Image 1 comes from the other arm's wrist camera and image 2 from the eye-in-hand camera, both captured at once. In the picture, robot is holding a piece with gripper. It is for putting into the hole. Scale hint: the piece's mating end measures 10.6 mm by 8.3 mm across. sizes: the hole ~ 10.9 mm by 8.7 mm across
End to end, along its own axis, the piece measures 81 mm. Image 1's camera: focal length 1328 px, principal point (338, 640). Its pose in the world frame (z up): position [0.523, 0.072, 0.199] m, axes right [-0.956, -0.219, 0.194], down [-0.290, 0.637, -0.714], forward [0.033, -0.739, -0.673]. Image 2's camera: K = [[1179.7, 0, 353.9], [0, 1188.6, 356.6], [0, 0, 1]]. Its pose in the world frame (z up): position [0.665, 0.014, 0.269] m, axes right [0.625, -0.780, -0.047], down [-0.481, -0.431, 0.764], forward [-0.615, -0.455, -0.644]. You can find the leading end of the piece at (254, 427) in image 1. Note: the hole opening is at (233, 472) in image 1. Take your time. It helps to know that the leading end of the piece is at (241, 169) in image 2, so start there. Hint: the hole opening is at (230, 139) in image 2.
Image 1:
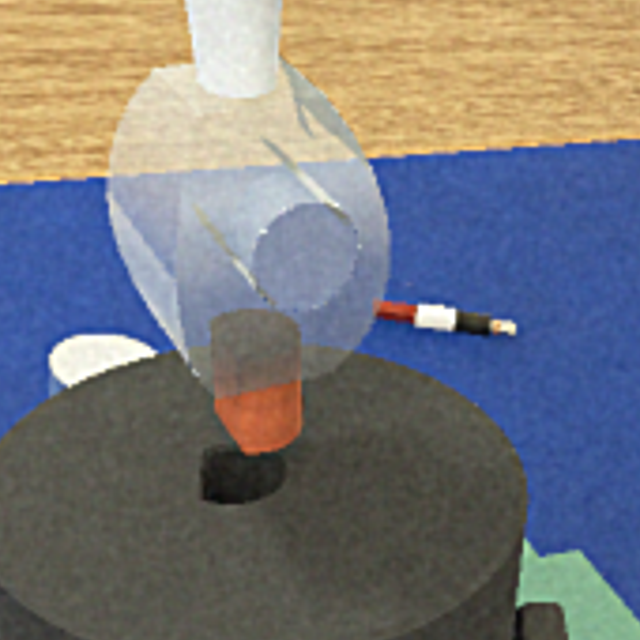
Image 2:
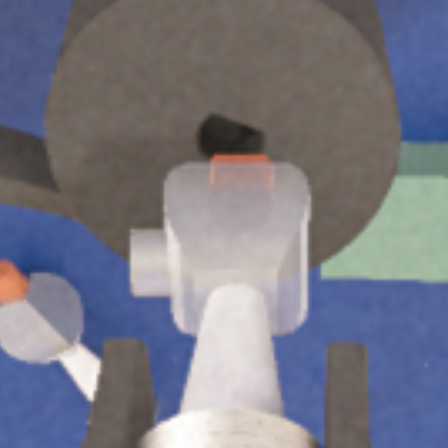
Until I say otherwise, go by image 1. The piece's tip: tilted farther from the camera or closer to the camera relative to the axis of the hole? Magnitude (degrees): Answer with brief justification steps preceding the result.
If it were straight, the piece would be seen about 58° from end-on
It's seen about 57° from end-on
Its back end leans 58 - 57 = 1° closer to the camera, so its tip points farther from the camera
Answer: Farther, 1 degree
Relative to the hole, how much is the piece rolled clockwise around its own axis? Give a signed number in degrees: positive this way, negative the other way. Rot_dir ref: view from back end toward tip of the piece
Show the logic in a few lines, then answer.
Across its tip, its midline runs from (221, 435) to (287, 419)
Matched to the hole, that would run from (219, 427) to (290, 427)
So it's rolled about 24° counterclockwise
Answer: -24
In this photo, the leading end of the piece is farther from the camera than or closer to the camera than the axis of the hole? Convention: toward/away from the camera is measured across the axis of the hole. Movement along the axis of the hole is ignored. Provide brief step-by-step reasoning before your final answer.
Image 1: tip at (254, 427), hole at (233, 472)
Image 2: tip at (241, 169), hole at (230, 139)
Let g be the gap along the axis, d the offset away from image 1's camera, and s the offset to the right in image 1
s ≈ 2.6 mm
In image 1 it looks 4.9 mm out along the axis: 0.83 g + 0.56 d - 0.01 s = 4.9
In image 2 it looks 1.9 mm across the axis (right is positive): 0.96 d - 0.28 s = 1.9
Solving: g = 4.1 mm, d = 2.7 mm
Answer: Farther
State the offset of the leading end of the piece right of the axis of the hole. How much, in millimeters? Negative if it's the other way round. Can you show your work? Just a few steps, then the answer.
Tip at (254, 427), hole at (233, 472)
Gap along the axis ≈ 4.1 mm
Pushed straight in, it lands at (256, 458)
Its miss has a component of 23.5 px right
Scale that way ≈ 8.98 px/mm
Offset = 23.5 / 8.98 = 2.6 mm
Answer: 2.6
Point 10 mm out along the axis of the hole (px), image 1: (228, 394)
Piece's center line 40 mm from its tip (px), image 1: (236, 51)
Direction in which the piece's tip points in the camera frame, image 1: [0.00, 0.74, 0.67]
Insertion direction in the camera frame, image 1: [0.00, 0.75, 0.66]
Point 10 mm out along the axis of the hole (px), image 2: (230, 170)
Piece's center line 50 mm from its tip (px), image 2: (234, 359)
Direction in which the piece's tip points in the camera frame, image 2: [-0.05, -0.64, 0.76]
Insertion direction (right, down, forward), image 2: [-0.07, -0.65, 0.76]
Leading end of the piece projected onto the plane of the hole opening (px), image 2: (241, 156)
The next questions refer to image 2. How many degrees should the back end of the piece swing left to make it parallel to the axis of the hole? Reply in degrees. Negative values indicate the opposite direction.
-1
